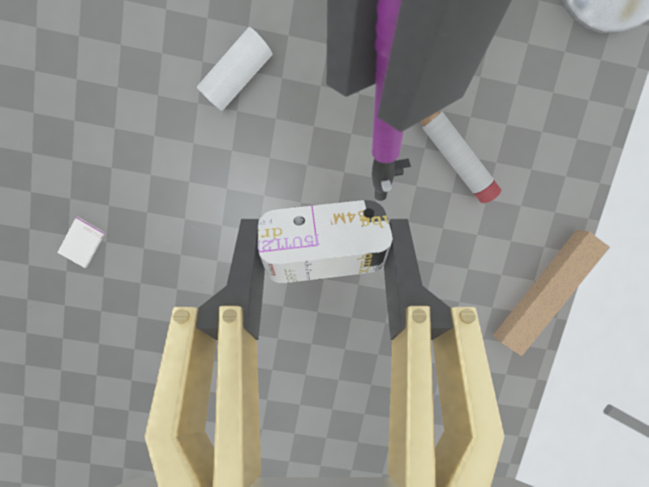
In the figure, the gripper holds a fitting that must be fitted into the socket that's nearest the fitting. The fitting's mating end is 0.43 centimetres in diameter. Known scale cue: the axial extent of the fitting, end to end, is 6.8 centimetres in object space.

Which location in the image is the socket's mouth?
[368, 213]
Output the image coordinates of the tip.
[380, 196]
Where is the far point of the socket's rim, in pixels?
[369, 208]
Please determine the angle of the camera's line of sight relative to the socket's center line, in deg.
37°
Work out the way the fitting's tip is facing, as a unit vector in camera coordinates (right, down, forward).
[0.09, 0.41, 0.91]
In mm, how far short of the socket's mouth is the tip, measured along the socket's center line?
11.6 mm
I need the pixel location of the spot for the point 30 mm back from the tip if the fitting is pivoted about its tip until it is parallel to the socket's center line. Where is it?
[396, 122]
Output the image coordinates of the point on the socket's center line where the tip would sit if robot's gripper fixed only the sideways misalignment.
[372, 193]
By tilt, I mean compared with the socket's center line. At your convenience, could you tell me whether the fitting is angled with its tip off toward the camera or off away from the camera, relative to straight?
Away
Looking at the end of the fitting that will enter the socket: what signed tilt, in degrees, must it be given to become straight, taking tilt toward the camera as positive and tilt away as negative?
7°
